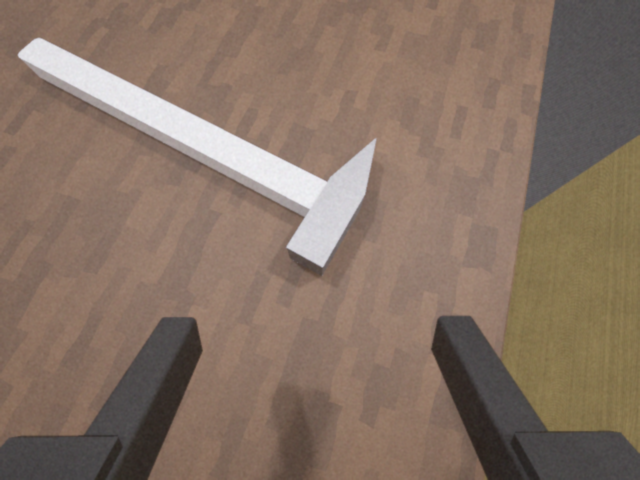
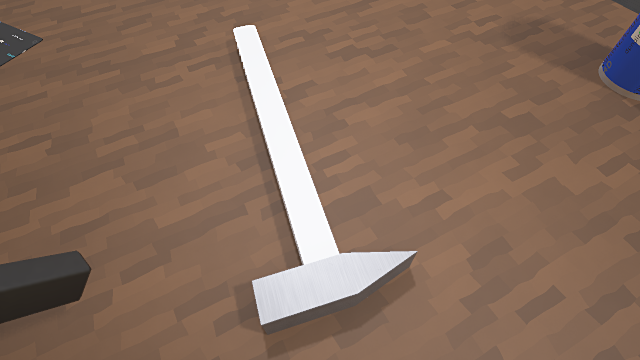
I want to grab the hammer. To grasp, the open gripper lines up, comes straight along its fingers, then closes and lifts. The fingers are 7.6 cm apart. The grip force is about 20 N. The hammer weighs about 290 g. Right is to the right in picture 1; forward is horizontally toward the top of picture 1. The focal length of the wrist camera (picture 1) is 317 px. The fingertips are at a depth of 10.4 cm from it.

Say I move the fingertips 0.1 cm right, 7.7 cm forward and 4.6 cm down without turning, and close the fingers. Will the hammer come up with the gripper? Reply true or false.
false

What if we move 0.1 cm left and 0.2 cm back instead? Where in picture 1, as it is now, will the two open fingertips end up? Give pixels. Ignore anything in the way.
(196, 339) and (430, 337)

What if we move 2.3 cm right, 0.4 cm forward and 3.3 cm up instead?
(252, 307) and (577, 306)

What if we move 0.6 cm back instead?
(198, 352) and (434, 351)

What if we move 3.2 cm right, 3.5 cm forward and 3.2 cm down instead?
(305, 256) and (470, 256)
